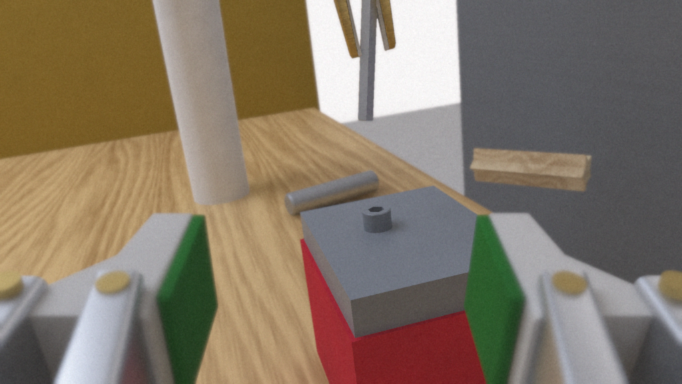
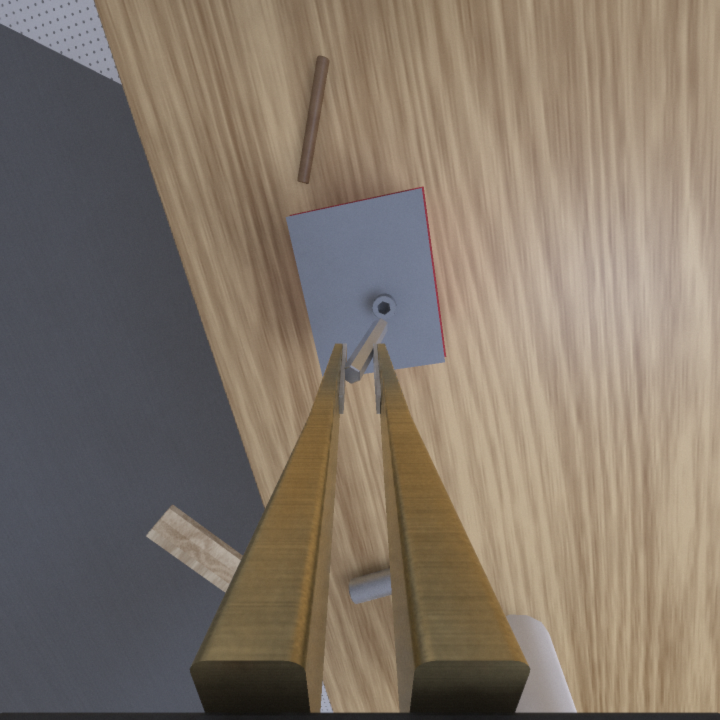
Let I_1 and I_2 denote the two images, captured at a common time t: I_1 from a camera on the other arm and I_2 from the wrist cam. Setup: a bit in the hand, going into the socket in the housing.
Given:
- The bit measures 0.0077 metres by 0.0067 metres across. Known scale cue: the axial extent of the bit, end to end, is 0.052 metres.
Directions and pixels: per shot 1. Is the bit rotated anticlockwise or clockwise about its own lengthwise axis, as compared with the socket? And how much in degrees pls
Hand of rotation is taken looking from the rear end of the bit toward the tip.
11° clockwise
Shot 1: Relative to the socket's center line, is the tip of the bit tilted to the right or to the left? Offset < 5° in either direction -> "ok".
left
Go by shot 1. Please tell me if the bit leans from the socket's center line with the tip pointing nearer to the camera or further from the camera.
nearer
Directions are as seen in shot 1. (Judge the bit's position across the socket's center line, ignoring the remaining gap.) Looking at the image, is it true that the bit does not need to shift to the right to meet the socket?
No
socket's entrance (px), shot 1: [376, 209]
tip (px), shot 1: [365, 120]
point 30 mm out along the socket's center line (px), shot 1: [370, 148]
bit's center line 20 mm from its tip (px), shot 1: [366, 74]
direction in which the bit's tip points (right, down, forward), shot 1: [-0.03, 0.98, 0.19]
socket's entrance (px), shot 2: [383, 308]
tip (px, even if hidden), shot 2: [380, 325]
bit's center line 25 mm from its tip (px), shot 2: [368, 346]
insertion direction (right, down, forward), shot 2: [0.11, -0.31, 0.94]
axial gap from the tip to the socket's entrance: 42.9 mm
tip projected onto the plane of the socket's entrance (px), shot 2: [385, 308]
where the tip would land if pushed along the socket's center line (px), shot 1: [374, 209]
